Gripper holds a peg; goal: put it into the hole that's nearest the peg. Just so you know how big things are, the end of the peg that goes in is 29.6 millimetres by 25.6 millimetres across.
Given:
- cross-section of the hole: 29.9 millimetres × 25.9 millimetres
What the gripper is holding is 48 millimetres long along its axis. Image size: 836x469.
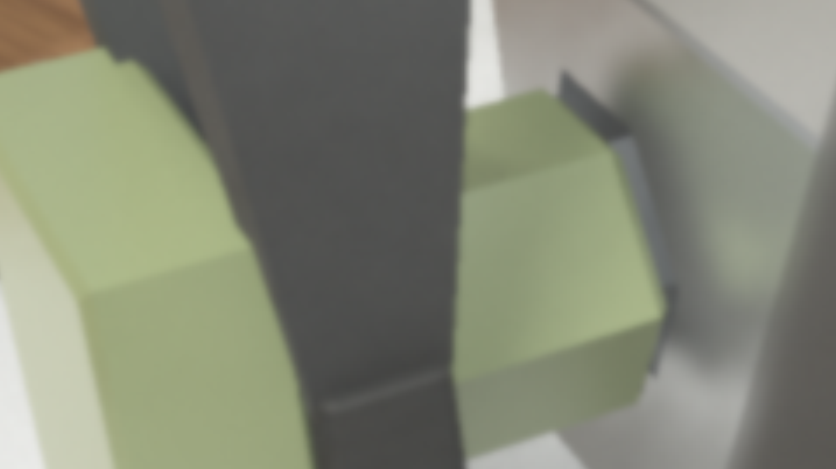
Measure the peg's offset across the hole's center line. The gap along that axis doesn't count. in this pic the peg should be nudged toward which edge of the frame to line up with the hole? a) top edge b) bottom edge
a

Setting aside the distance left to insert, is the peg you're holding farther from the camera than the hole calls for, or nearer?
Nearer

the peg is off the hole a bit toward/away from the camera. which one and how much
toward, 3.7 mm

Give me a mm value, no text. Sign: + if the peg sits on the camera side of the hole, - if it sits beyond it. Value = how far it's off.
3.7
